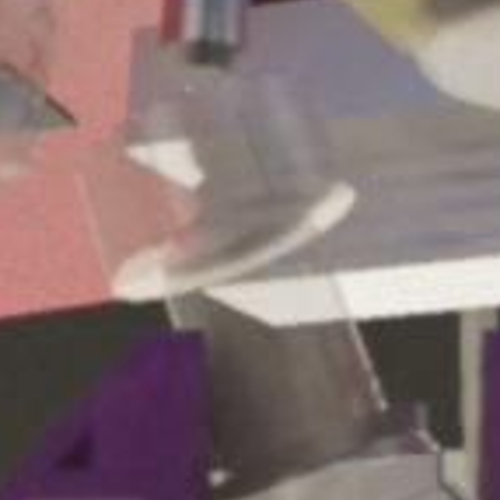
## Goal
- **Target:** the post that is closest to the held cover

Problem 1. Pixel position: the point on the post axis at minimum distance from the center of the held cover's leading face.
(199, 137)

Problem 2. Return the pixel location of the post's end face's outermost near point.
(202, 65)

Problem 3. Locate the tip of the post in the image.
(202, 74)

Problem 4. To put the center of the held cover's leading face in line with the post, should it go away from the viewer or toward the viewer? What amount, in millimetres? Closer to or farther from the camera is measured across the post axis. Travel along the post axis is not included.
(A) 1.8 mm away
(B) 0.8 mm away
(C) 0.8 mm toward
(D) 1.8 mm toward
A

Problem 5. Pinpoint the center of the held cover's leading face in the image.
(195, 130)

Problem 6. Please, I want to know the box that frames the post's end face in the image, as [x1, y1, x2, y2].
[177, 65, 226, 82]

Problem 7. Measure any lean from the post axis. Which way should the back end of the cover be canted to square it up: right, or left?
It should be canted left.

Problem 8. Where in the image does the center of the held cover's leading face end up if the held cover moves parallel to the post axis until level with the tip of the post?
(198, 65)
